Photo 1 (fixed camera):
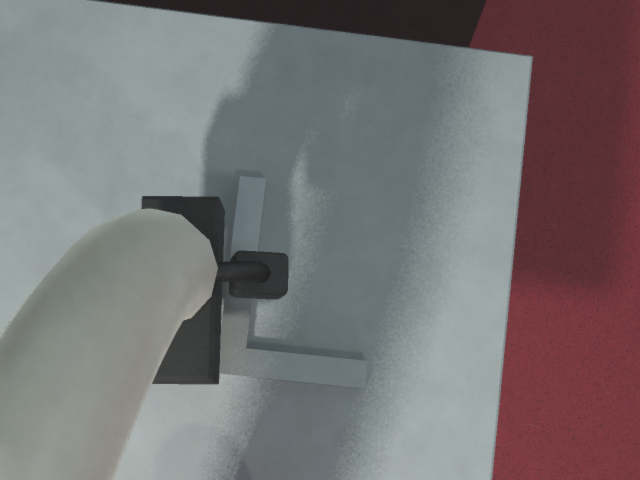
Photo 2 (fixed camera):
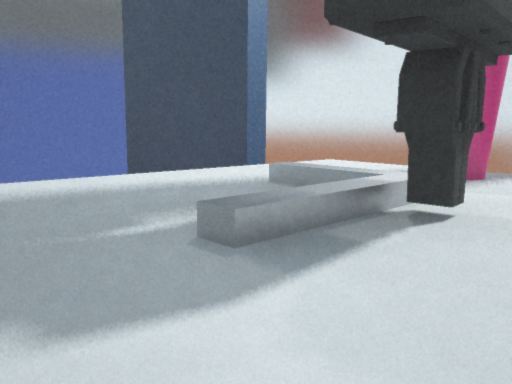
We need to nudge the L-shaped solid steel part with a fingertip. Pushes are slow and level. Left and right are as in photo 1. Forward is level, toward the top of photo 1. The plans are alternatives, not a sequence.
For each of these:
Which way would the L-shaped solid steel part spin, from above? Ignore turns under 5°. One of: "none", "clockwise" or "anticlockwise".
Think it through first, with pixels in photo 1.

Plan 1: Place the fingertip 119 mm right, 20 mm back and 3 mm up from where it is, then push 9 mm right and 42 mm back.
Center of mass: (265, 309)
Path: (340, 333) to (352, 385)
Looking along the push, its line passes 57 mm left of the center of mass.
Pushing on the left turns it clockwise.
Answer: clockwise

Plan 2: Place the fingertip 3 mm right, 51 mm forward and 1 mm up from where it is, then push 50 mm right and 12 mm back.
Center of mass: (265, 309)
Path: (203, 249) to (262, 262)
Looking along the push, its line passes 38 mm left of the center of mass.
Pushing on the left turns it clockwise.
Answer: clockwise

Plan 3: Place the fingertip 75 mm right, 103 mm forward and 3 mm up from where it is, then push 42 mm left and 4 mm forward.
Center of mass: (265, 309)
Path: (288, 188) to (239, 184)
Looking along the push, its line passes 104 mm right of the center of mass.
Pushing on the right turns it counterclockwise.
Answer: anticlockwise

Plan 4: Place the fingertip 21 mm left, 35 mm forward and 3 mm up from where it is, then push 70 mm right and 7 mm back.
Center of mass: (265, 309)
Path: (174, 268) to (257, 276)
Looking along the push, its line passes 27 mm left of the center of mass.
Pushing on the left turns it clockwise.
Answer: clockwise

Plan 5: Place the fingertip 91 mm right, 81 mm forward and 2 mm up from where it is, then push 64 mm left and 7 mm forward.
Center of mass: (265, 309)
Path: (308, 214) to (232, 206)
Looking along the push, its line passes 84 mm right of the center of mass.
Pushing on the right turns it counterclockwise.
Answer: anticlockwise

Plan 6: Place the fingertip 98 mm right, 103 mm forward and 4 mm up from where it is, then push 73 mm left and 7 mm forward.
Center of mass: (265, 309)
Path: (316, 187) to (230, 179)
Looking along the push, its line passes 108 mm right of the center of mass.
Pushing on the right turns it counterclockwise.
Answer: anticlockwise

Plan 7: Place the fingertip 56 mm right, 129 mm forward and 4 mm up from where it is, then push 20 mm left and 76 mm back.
Center of mass: (265, 309)
Path: (267, 158) to (242, 245)
Looking along the push, its line passes 33 mm right of the center of mass.
Pushing on the right turns it counterclockwise.
Answer: anticlockwise

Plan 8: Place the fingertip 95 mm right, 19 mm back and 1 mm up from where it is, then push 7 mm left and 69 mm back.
Center of mass: (265, 309)
Path: (312, 331) to (303, 416)
Looking along the push, its line passes 41 mm left of the center of mass.
Pushing on the left turns it clockwise.
Answer: clockwise
